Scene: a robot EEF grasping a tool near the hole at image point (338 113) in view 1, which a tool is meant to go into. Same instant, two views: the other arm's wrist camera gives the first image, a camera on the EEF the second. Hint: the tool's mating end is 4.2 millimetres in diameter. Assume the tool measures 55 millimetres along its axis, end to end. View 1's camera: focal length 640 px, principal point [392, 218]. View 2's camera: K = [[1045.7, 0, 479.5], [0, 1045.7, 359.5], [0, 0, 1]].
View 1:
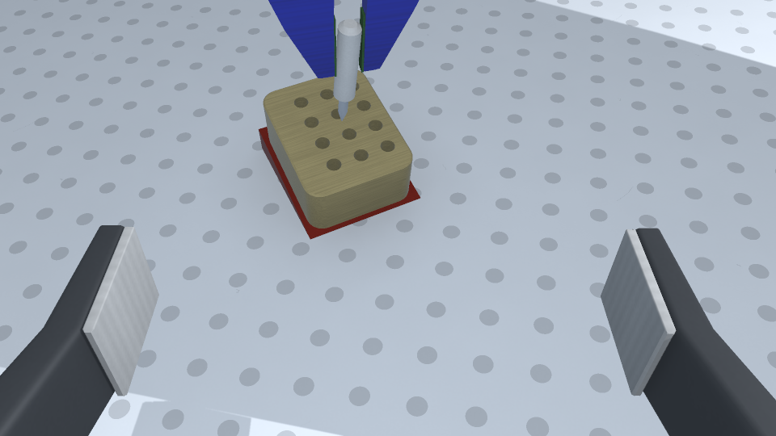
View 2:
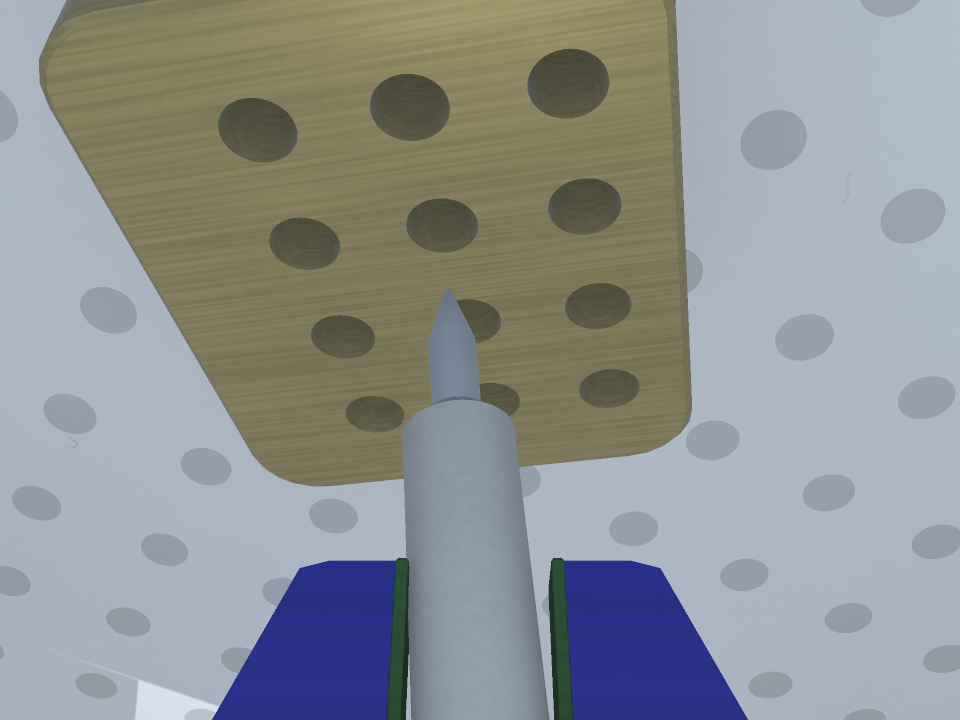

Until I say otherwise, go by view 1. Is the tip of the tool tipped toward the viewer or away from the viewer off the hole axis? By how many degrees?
toward, 1 deg
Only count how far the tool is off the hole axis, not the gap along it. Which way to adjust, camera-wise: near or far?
Far.
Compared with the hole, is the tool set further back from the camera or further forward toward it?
Further forward
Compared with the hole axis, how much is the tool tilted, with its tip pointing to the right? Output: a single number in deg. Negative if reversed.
-4
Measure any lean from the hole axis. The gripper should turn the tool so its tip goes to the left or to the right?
So the tip goes to the right.
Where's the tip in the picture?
[341, 120]
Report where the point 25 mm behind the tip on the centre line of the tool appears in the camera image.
[345, 80]
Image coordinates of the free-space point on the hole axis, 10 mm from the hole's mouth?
[337, 98]
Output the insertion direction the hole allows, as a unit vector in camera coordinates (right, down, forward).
[-0.05, 0.53, 0.85]
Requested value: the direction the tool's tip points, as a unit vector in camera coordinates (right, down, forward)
[-0.12, 0.55, 0.83]
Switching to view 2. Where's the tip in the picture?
[448, 291]
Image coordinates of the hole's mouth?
[442, 226]
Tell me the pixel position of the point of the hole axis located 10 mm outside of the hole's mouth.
[439, 305]
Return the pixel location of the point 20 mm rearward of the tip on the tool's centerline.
[461, 465]
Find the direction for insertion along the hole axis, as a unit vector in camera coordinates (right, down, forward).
[0.00, -0.76, 0.66]
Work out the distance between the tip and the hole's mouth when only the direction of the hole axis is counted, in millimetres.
2 mm
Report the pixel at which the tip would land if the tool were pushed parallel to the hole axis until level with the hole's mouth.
[448, 274]
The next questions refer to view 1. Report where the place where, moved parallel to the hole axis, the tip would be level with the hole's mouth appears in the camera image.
[342, 123]
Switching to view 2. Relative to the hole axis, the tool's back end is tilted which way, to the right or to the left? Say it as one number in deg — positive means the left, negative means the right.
-4
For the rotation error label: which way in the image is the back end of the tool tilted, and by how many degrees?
Right, 4°
